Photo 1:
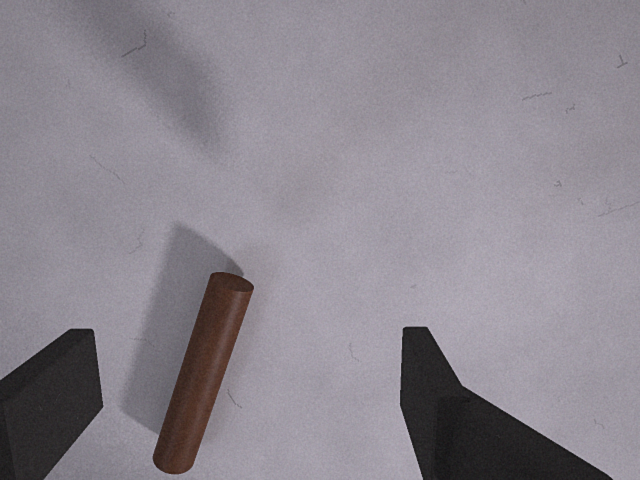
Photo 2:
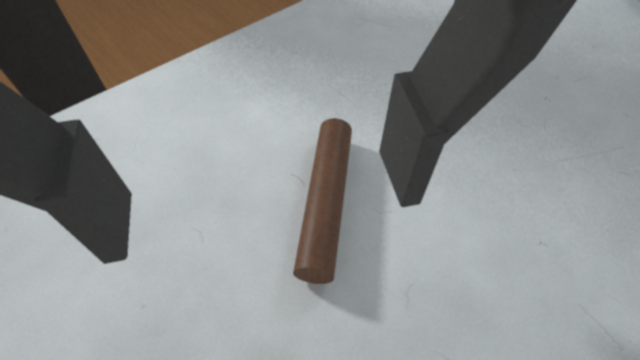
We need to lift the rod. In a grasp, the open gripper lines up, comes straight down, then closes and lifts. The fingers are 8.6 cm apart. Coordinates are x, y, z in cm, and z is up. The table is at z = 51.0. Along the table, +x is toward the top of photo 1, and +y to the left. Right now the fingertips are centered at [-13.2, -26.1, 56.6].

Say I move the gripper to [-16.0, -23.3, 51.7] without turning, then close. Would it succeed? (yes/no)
yes

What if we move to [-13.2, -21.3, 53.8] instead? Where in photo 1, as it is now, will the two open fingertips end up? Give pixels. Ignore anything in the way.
[1, 328] and [248, 327]
